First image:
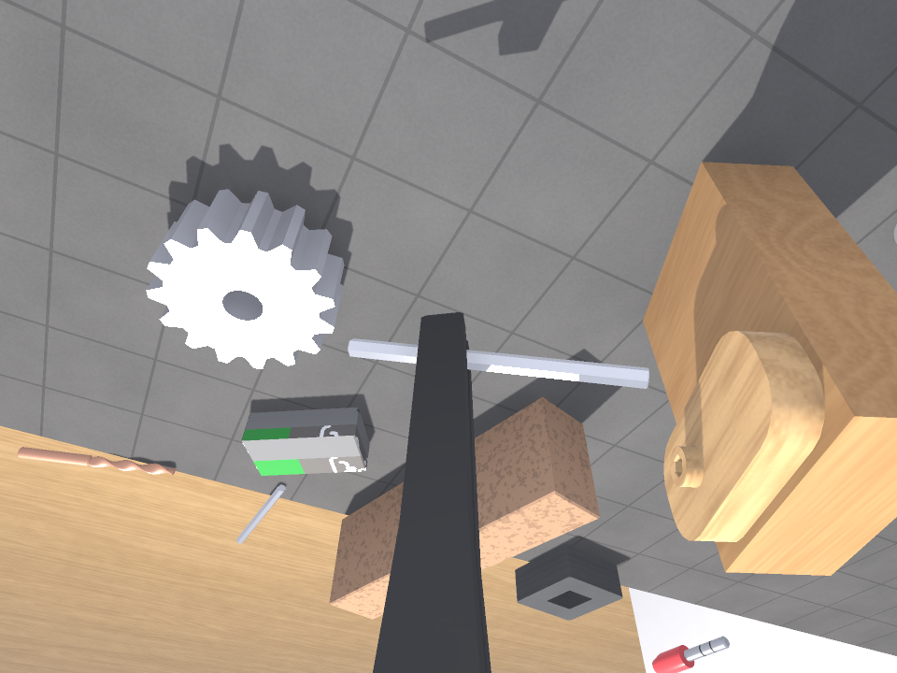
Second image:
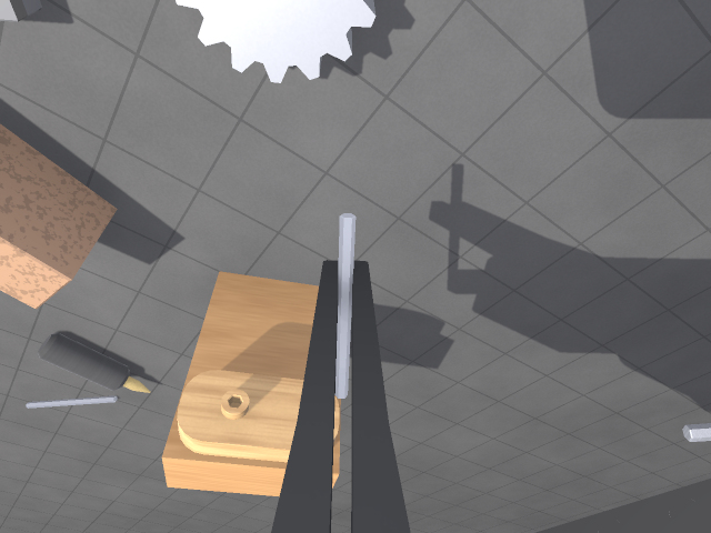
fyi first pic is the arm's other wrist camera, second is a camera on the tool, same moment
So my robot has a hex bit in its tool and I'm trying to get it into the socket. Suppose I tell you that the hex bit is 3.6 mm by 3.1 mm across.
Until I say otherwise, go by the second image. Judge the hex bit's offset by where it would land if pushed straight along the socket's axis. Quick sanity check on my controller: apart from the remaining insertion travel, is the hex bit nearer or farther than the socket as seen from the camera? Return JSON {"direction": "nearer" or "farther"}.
{"direction": "nearer"}

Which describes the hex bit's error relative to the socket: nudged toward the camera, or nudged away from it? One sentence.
It's nudged toward the camera.

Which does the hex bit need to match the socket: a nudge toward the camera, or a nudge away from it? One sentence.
It needs a nudge away from the camera.

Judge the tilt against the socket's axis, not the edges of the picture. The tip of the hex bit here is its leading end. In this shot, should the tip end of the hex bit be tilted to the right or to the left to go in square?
It should be tilted to the left.

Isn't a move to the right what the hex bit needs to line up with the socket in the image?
No

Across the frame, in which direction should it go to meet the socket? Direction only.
left

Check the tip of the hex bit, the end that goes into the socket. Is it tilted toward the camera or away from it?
Toward the camera
